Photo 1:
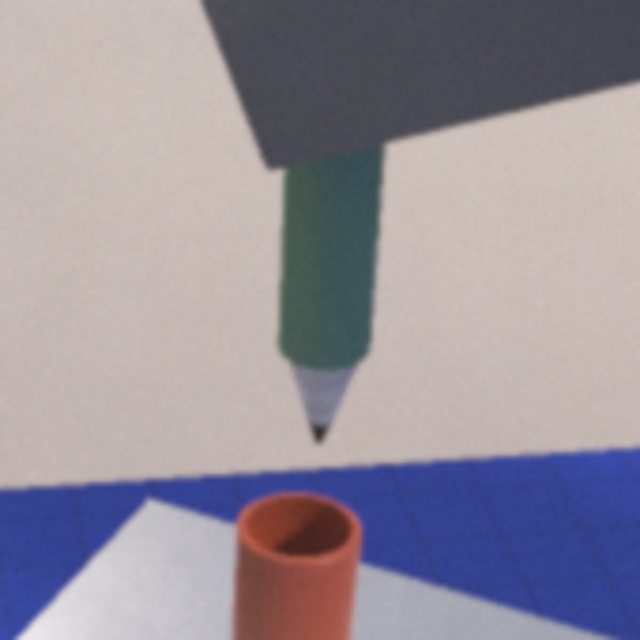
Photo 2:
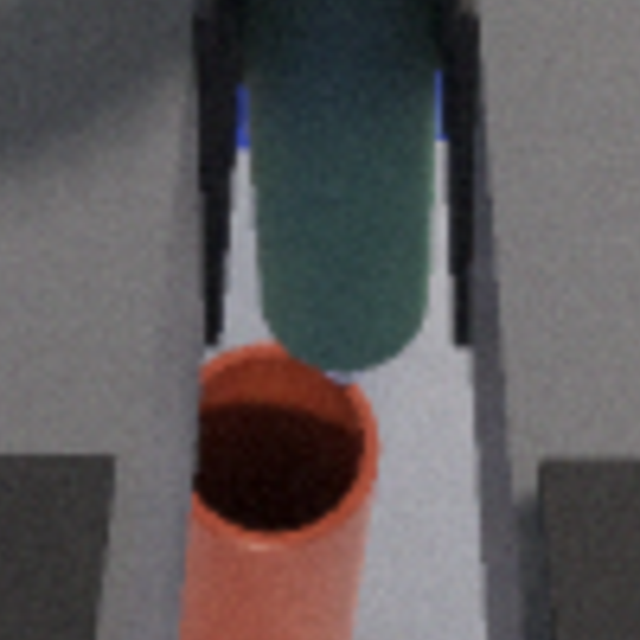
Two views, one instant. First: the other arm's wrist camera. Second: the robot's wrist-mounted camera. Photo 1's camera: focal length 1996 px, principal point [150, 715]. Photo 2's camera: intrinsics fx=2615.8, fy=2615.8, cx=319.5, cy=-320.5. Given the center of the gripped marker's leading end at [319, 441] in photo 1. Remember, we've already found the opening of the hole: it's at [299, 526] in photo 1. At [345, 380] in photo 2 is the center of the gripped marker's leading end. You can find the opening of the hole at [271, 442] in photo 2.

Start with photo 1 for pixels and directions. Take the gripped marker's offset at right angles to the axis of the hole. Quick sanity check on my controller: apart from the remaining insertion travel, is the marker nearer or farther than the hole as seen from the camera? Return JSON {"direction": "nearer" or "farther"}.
{"direction": "farther"}
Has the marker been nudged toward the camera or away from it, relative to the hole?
Away from it
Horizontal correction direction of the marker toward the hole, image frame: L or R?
L
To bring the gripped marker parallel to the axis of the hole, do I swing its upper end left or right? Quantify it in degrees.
right, 1°
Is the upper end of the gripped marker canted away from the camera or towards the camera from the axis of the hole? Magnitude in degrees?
towards, 3°
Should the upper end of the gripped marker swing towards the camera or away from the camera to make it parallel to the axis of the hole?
away
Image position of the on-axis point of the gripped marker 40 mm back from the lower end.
[333, 174]
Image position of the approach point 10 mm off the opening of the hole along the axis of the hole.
[303, 465]
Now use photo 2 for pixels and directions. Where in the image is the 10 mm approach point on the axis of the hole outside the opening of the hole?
[275, 390]
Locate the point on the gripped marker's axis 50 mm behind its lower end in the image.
[341, 47]
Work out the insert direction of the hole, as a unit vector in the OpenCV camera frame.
[-0.04, 0.63, 0.78]
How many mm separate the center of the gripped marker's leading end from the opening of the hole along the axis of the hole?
10.9 mm
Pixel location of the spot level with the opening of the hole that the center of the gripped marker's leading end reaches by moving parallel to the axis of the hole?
[338, 436]
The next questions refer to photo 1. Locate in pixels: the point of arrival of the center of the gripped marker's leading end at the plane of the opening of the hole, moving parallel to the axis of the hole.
[313, 506]
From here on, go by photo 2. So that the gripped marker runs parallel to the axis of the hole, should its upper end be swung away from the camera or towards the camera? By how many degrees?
0°
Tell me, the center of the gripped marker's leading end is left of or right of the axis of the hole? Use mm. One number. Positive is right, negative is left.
5.3
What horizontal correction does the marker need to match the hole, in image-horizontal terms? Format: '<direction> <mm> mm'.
left 5.3 mm
